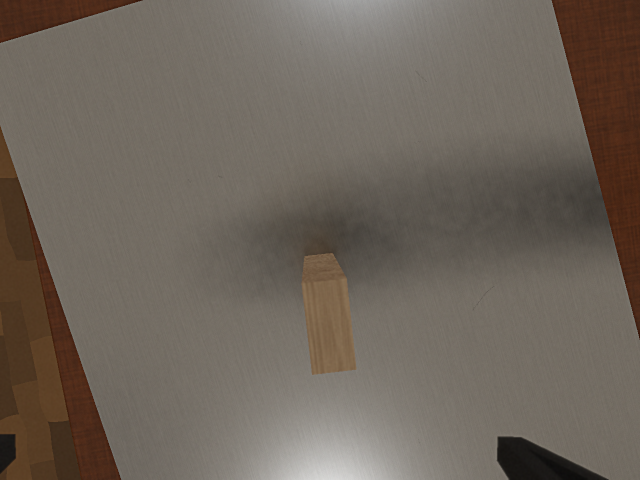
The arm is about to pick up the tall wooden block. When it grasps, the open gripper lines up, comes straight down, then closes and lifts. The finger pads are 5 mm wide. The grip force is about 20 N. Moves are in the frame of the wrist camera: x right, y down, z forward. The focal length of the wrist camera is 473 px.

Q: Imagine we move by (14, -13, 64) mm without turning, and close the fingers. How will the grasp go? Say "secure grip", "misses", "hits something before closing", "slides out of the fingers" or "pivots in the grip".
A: secure grip

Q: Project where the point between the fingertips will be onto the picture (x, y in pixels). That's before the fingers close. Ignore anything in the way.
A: (322, 329)

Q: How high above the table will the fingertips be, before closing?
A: 96 mm

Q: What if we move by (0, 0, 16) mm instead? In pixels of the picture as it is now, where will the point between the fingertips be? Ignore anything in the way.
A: (267, 419)

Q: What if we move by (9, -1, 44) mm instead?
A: (305, 380)

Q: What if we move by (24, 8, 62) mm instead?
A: (350, 393)

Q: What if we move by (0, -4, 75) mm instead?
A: (283, 348)
